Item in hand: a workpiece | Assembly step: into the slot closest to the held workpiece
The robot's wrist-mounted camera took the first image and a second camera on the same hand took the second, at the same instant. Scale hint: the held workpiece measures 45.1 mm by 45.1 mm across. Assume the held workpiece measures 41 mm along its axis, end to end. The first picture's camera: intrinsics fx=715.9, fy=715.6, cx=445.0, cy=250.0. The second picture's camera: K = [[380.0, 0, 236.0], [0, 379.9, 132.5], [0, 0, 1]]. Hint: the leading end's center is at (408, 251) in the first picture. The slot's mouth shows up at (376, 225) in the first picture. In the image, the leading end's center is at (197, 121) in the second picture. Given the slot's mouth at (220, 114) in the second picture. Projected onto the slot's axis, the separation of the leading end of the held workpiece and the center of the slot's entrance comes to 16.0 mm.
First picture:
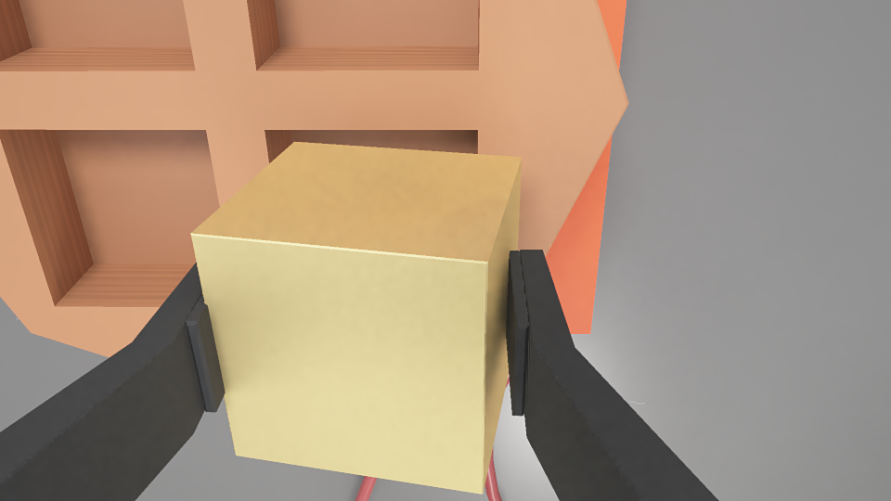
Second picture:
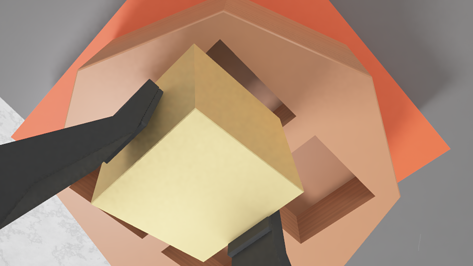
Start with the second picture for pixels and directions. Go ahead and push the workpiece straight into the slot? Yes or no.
No. Swing the workpiece's tail end 9 deg left and 6 deg towards the camera, pivoting on its leading end. Shift the workpiece 8 mm right and 3 mm away from the camera. Then slide it straight in.
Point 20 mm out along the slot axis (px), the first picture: (365, 269)
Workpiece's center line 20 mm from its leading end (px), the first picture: (381, 302)
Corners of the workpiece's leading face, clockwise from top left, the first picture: (294, 141), (521, 156), (513, 352), (316, 328)
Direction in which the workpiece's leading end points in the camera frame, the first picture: [0.21, -0.47, 0.86]
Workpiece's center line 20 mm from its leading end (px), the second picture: (198, 154)
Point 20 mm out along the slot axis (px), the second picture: (217, 137)
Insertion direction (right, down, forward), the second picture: [0.03, -0.48, 0.88]
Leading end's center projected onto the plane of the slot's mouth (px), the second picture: (202, 104)
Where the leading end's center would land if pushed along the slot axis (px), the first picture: (414, 217)
